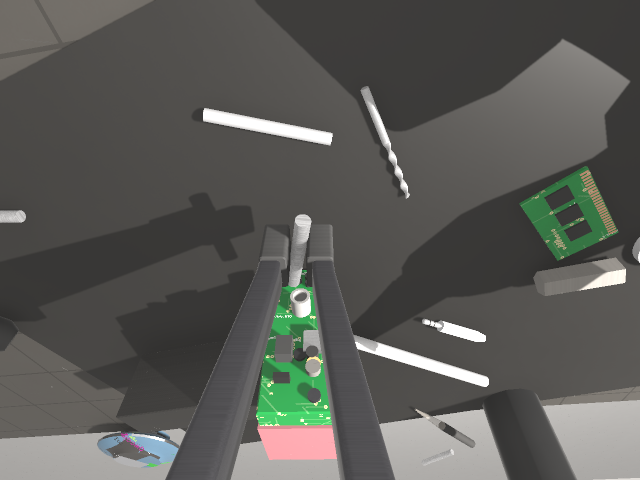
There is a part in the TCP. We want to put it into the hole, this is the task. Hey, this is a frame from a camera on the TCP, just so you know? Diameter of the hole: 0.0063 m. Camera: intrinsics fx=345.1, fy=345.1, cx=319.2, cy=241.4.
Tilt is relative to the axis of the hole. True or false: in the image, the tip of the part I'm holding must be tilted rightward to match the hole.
True
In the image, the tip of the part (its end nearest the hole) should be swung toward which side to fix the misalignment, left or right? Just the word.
right
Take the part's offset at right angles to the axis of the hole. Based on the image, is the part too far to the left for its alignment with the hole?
Yes
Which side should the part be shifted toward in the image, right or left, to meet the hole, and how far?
Right, 2 mm
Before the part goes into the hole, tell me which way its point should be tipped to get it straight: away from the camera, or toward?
Toward
